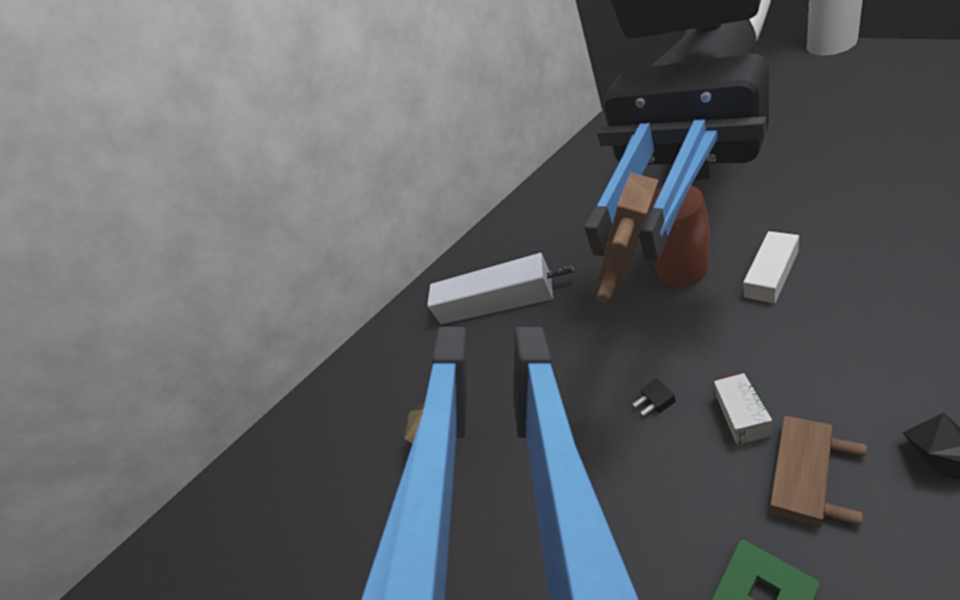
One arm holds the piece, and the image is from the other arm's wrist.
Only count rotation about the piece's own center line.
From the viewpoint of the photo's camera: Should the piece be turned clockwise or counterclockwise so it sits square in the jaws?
Counterclockwise
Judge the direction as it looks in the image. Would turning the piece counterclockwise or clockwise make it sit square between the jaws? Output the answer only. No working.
Counterclockwise
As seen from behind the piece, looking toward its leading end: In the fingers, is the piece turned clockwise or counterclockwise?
Counterclockwise
